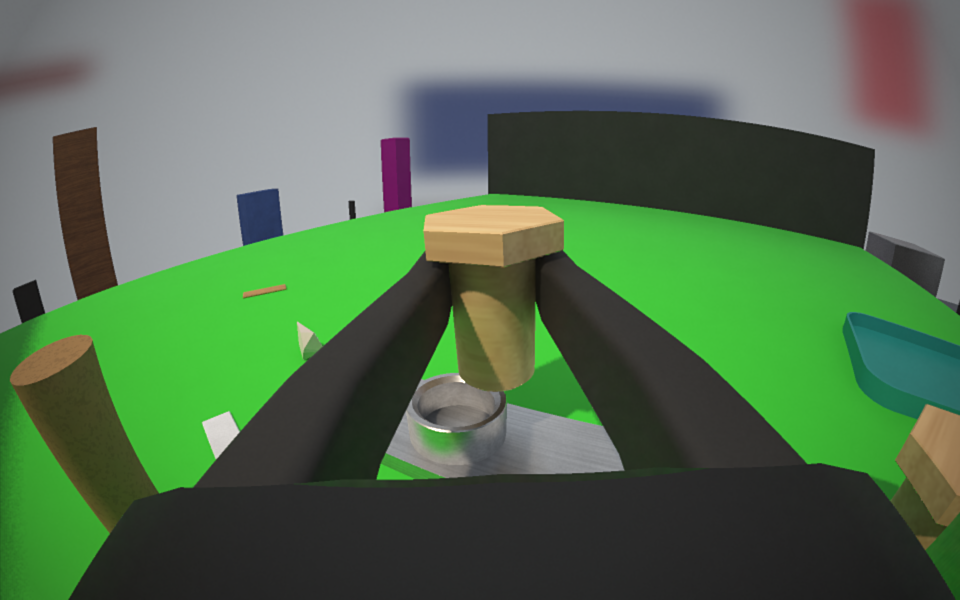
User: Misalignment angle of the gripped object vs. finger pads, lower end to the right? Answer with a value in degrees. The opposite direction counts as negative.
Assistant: 0
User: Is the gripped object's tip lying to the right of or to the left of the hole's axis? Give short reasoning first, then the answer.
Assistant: Lower end at (496, 372), hole at (456, 398)
Gap along the axis ≈ 7.1 mm
Pushed straight in, it lands at (496, 387)
Its miss has a component of 40.6 px to the right
Scale that way ≈ 2.59 px/mm
Offset = 40.6 / 2.59 = 15.7 mm
So: right
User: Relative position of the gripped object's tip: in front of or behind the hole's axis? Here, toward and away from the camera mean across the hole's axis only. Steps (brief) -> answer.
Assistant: Lower end at (496, 372), hole at (456, 398)
Gap along the axis ≈ 7.1 mm
Pushed straight in, it lands at (496, 387)
Its miss has a component of 10.5 px away from the viewer
Scale that way ≈ 1.46 px/mm
Offset = 10.5 / 1.46 = 7.2 mm
So: behind
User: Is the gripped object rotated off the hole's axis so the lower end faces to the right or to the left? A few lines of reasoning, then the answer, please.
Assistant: Lower end at (496, 372)
50 mm back along its center line: (491, 246)
If it were straight, that would be at (497, 244)
The difference has a component of 6.6 px to the left
At about 2.98 px/mm, that's 6.6 / 2.98 = 2.2 mm
Its tail end leans asin(2.2 / 50) = 3° that way, so its lower end points to the right
So: right
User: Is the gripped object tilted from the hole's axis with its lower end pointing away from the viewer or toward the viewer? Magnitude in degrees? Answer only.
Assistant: 2 degrees away
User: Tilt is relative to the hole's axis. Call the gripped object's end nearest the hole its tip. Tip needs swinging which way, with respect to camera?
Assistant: Toward the camera.
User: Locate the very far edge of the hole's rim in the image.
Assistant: (457, 378)
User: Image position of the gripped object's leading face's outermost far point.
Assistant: (494, 355)
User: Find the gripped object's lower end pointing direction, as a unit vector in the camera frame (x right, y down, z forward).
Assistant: [0.05, 0.92, 0.39]
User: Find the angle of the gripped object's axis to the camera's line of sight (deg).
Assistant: 56
